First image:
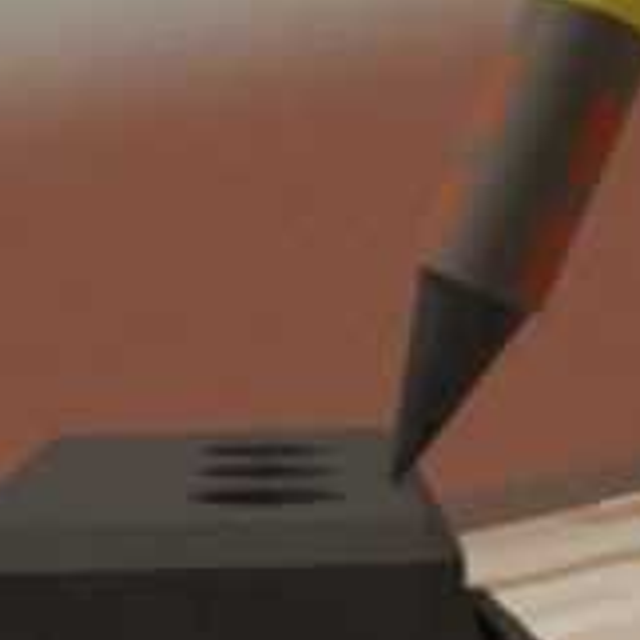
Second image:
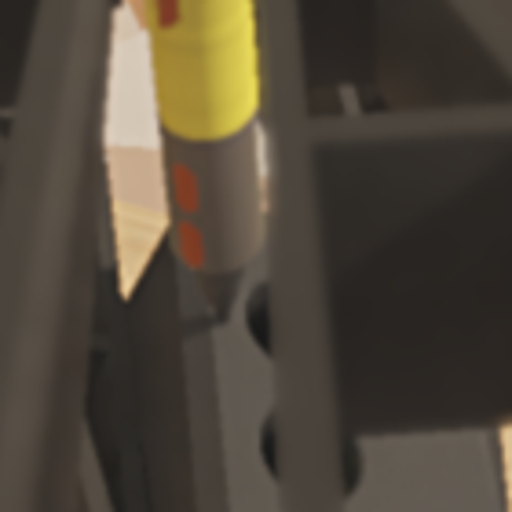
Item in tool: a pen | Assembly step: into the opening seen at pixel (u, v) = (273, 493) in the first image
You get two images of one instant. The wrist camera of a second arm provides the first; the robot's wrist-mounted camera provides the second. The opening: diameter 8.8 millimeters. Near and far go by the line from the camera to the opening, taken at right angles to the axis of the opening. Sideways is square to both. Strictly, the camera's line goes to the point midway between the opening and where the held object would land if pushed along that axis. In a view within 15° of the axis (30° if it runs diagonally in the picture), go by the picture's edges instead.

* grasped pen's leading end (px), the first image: (392, 482)
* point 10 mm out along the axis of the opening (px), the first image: (268, 308)
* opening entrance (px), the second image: (293, 321)
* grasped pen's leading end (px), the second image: (224, 320)
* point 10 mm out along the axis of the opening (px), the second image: (340, 249)
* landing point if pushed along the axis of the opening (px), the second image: (223, 322)
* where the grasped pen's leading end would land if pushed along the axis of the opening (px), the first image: (392, 488)

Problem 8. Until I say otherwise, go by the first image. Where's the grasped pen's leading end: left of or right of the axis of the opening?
right

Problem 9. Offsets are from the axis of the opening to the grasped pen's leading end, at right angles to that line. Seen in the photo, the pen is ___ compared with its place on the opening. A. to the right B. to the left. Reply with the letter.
A

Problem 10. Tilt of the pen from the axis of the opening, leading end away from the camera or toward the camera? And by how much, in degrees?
away, 1°

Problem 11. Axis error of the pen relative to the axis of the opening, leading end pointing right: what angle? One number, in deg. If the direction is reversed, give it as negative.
-25

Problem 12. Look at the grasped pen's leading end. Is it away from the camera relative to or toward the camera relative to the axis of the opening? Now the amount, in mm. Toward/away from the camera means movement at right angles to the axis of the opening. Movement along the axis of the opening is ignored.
away, 1.2 mm

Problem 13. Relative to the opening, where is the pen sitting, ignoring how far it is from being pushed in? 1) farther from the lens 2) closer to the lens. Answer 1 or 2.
1

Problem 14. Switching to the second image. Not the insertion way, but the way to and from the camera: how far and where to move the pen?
4.5 mm farther from the camera

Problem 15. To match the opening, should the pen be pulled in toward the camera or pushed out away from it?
Pushed out
